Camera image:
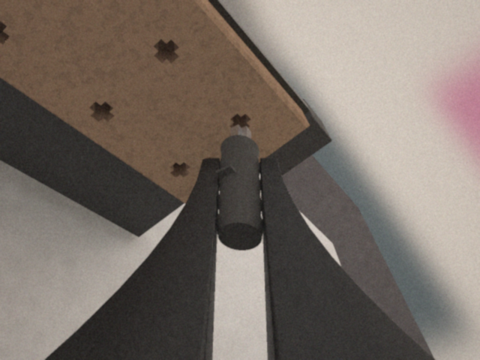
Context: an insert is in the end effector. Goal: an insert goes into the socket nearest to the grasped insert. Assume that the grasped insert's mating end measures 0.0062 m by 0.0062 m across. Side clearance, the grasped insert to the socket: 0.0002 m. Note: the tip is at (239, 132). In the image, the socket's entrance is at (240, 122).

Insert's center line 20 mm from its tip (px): (240, 179)
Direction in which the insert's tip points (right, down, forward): [0.00, -0.71, 0.70]
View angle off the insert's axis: 39 degrees
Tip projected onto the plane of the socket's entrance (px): (237, 122)
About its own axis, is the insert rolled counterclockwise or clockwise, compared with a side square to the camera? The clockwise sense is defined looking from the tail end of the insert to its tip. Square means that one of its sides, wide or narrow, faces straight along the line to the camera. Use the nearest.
Counterclockwise
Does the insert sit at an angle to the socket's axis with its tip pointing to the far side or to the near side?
Near side
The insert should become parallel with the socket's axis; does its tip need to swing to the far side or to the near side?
Far side
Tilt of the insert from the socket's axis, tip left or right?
Right
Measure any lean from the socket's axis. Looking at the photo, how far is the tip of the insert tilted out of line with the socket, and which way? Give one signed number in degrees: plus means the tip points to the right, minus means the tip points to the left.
10°
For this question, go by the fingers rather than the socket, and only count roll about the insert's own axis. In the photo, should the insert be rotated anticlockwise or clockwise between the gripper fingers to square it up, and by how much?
It should be rotated 32° clockwise between the fingers.
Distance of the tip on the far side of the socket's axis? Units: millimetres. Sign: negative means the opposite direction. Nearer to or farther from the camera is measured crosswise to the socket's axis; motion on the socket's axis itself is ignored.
-0.4
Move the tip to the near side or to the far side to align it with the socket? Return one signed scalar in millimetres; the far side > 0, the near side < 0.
0.4
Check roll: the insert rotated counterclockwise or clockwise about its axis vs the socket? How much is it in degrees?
Clockwise, 7 degrees
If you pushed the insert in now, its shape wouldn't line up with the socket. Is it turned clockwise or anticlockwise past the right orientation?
It's turned clockwise past it.
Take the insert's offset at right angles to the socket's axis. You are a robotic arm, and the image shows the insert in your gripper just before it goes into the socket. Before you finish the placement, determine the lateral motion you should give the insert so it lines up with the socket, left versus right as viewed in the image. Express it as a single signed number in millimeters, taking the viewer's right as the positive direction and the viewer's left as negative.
+0.9 mm
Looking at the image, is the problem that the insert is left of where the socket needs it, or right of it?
It's left of it.
